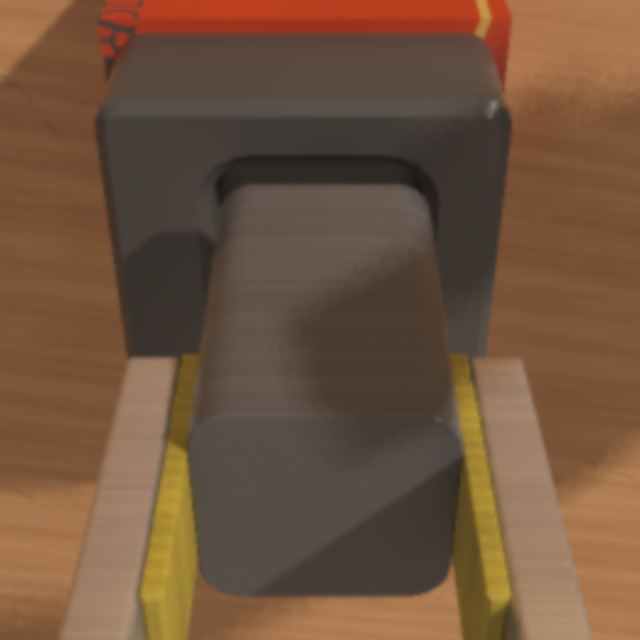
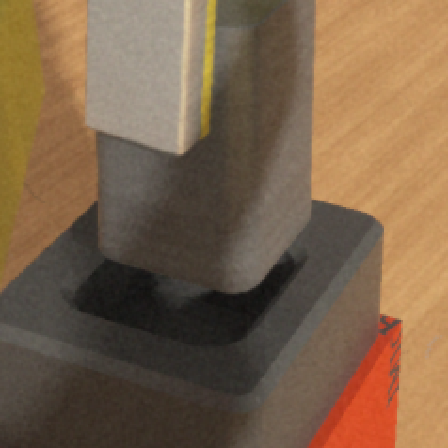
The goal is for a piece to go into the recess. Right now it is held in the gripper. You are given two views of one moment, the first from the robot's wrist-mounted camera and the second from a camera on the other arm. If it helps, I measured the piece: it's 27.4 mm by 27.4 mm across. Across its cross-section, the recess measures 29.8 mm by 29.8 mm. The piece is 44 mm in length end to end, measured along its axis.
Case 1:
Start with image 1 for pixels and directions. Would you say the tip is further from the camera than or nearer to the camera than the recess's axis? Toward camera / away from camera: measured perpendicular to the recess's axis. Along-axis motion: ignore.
Nearer
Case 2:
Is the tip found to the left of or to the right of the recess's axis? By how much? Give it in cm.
Right, 0.1 cm
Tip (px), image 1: (324, 272)
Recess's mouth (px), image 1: (317, 259)
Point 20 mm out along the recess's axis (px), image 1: (317, 346)
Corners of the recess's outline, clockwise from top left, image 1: (207, 168), (427, 168), (416, 341), (220, 341)
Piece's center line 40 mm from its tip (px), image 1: (324, 485)
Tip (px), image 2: (207, 230)
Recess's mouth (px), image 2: (186, 269)
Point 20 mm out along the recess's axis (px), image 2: (185, 163)
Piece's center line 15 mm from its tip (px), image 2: (206, 149)
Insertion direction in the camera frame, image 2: [-0.03, 0.92, 0.38]
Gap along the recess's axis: 0.9 cm
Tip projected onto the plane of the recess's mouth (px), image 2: (207, 279)
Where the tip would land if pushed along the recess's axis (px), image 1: (324, 234)
